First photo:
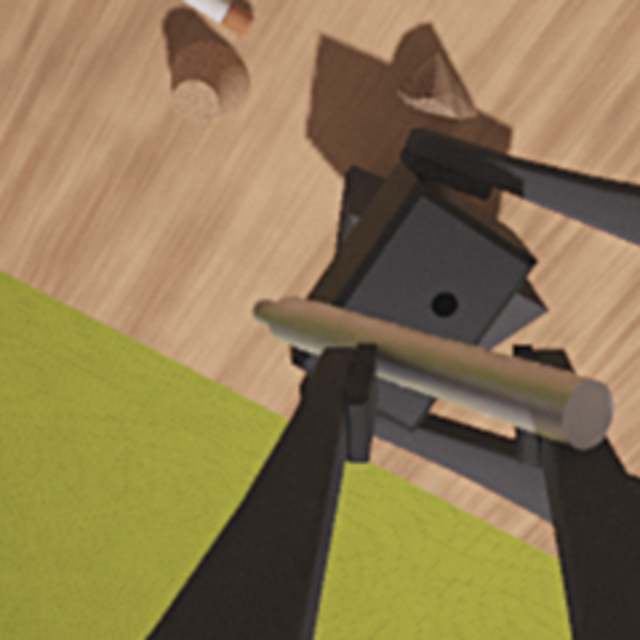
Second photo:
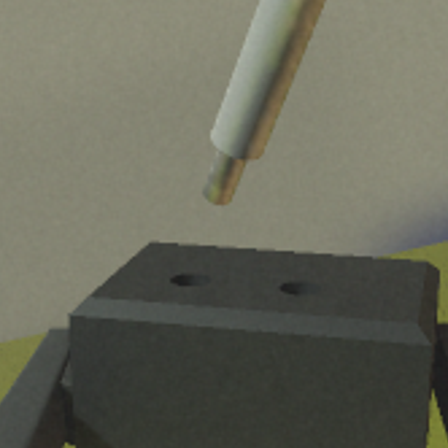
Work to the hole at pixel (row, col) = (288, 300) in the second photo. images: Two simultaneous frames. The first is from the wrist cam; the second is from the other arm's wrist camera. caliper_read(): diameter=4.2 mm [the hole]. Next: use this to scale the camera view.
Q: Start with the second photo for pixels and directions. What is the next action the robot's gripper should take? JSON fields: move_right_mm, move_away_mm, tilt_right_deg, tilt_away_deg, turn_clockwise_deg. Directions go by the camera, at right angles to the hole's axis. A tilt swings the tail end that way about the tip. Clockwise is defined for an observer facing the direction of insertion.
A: {"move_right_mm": 9.0, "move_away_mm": -24.8, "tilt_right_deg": -18, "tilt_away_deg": 22, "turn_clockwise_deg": 0}
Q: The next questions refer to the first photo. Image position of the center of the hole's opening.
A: x=444, y=304
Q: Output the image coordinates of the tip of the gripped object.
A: x=263, y=310
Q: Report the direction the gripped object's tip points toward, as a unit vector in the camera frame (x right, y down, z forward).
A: [-0.60, -0.13, 0.79]
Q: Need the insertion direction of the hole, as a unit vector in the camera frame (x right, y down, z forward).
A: [-0.17, -0.33, 0.93]
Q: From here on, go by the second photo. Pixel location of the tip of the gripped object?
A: x=216, y=196
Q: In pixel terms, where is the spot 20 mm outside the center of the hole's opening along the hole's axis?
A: x=305, y=79
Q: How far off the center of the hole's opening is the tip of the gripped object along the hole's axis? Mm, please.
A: 3 mm
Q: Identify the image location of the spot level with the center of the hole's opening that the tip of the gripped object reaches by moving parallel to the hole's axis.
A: x=216, y=222
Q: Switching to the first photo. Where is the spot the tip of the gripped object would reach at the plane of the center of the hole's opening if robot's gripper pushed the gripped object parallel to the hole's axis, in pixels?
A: x=263, y=303
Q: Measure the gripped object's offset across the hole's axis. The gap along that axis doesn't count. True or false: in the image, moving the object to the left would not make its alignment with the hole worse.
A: False
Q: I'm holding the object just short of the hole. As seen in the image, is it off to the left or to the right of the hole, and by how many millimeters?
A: To the left, 26 mm
